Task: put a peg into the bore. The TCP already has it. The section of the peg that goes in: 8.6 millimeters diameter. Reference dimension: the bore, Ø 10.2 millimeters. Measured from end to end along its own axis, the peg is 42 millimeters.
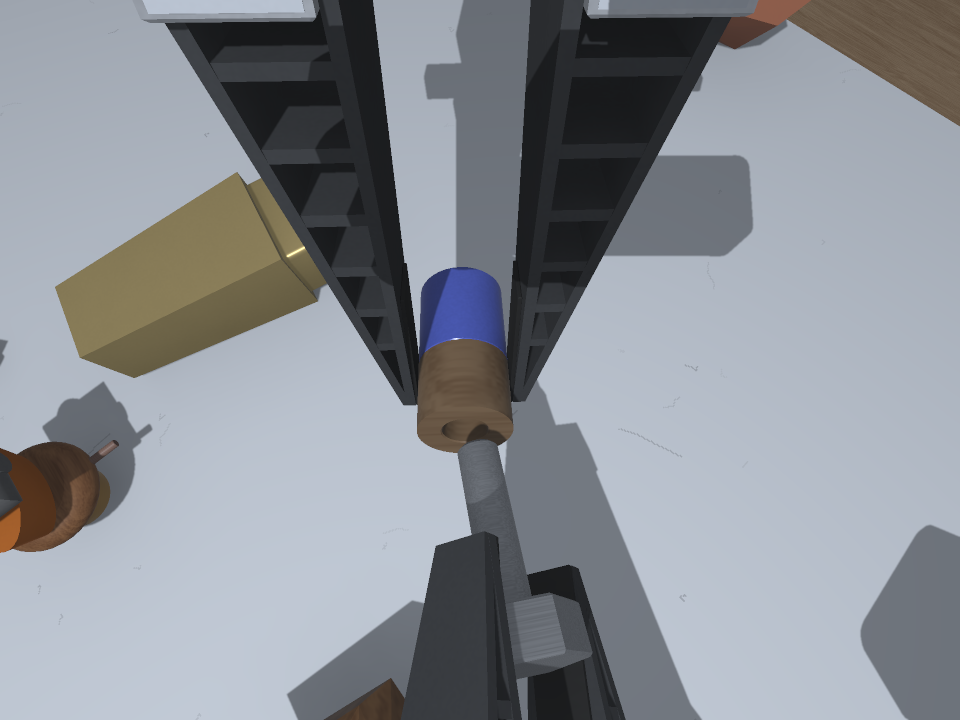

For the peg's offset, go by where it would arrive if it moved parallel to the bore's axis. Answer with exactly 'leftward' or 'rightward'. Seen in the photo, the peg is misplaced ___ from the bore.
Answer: rightward
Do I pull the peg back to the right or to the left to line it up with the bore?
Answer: left
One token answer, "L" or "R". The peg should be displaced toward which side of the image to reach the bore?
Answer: L
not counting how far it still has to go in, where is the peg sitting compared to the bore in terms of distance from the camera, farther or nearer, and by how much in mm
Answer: nearer, 0.9 mm
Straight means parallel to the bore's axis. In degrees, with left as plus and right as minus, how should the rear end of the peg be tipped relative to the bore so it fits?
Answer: +8°
